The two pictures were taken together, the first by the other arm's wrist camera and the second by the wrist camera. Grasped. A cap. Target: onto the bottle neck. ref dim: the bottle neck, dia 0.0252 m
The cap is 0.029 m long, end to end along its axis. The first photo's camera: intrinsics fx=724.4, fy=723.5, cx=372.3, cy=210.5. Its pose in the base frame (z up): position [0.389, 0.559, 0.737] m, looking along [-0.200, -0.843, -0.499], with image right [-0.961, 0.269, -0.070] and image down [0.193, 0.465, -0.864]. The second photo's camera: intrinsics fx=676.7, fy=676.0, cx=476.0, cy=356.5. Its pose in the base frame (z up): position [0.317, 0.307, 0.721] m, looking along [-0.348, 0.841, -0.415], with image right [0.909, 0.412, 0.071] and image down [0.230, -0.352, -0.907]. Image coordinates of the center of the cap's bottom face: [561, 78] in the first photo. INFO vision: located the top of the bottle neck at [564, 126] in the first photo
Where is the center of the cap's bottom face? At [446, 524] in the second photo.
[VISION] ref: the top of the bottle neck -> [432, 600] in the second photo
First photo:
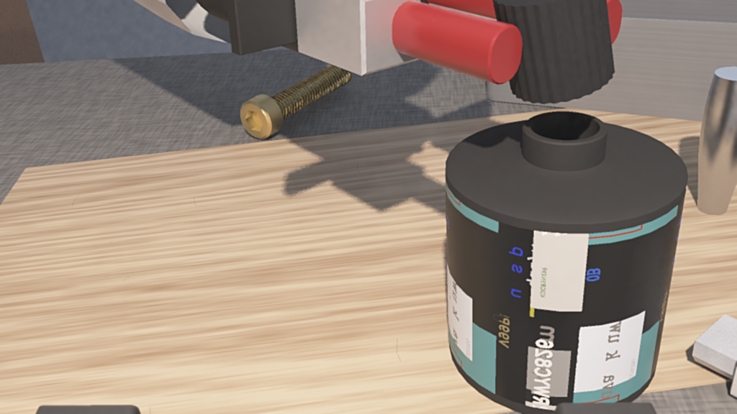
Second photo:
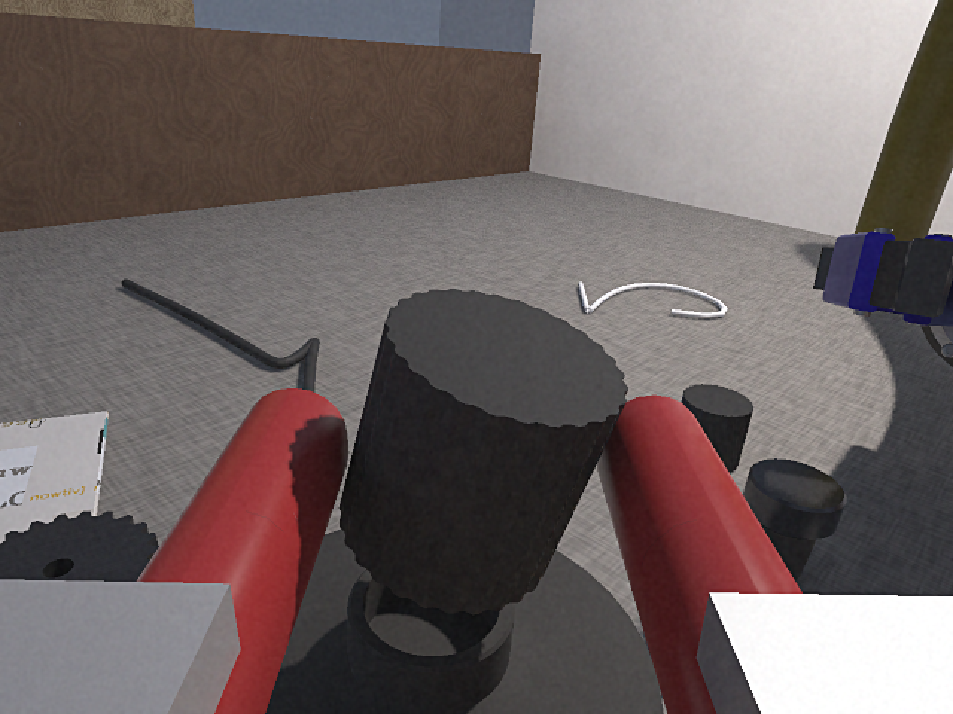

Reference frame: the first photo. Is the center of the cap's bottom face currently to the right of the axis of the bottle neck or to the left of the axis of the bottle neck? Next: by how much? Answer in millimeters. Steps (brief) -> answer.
Leading end at [561, 78], bottle neck at [564, 126]
Gap along the axis ≈ 15.4 mm
Pushed straight on, it lands at [558, 126]
Its miss has a component of 6.2 px left
Scale that way ≈ 3.39 px/mm
Offset = 6.2 / 3.39 = 1.8 mm
Answer: Left, 1.8 mm
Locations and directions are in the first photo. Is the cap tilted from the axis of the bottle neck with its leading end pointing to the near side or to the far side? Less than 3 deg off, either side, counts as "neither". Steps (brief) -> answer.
If it were straight, the cap would be seen about 70° from end-on
It's seen about 64° from end-on
Its top leans 70 - 64 = 6° to the near side, so its leading end points to the far side
Answer: Far side
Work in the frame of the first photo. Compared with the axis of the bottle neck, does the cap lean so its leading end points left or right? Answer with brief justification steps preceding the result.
Leading end at [561, 78]
20 mm back along its center line: [551, 14]
If it were straight, that would be at [565, 10]
The difference has a component of 14.1 px left
At about 3.69 px/mm, that's 14.1 / 3.69 = 3.8 mm
Its top leans asin(3.8 / 20) = 11° that way, so its leading end points right
Answer: Right
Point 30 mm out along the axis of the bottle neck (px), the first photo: [571, 28]
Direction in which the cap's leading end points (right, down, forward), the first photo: [0.28, 0.79, 0.54]
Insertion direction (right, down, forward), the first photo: [0.07, 0.86, 0.50]
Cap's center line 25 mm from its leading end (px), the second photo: [498, 376]
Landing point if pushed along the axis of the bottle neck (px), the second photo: [440, 607]
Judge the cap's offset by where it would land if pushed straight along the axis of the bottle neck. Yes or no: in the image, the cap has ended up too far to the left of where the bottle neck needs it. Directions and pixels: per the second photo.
No
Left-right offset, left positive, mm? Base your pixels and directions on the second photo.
-1.3 mm
